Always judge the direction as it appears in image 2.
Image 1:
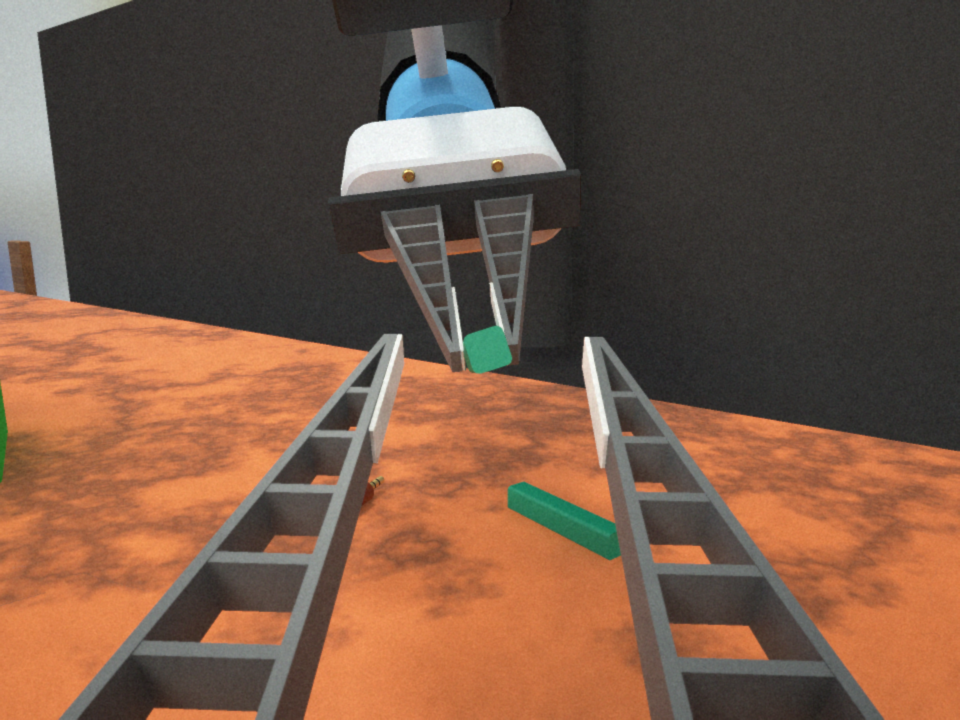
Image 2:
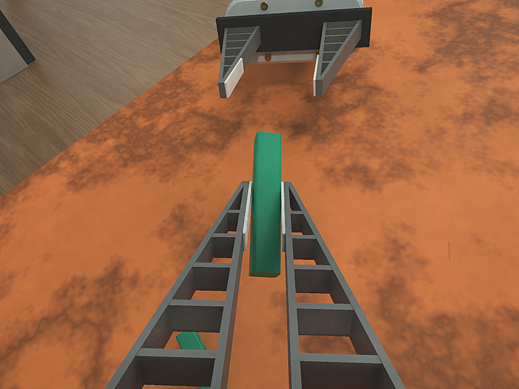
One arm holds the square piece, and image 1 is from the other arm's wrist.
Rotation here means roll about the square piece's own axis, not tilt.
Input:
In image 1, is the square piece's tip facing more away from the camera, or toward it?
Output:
Toward
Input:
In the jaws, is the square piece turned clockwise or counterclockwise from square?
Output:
Clockwise
